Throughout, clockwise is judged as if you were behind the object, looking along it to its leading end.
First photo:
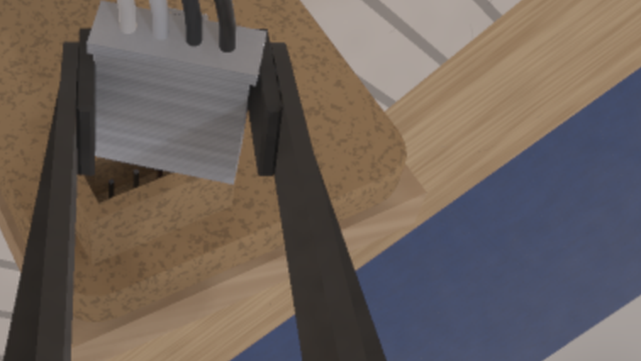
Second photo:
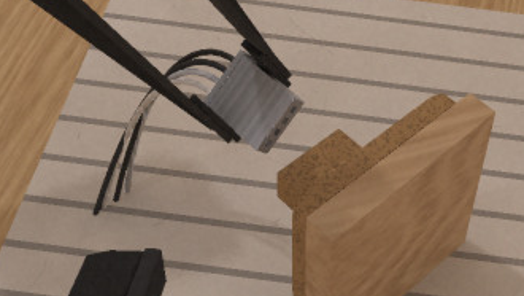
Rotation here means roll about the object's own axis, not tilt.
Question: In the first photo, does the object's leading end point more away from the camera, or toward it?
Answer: Away

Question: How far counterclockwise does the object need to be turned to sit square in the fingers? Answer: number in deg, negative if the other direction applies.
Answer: 14
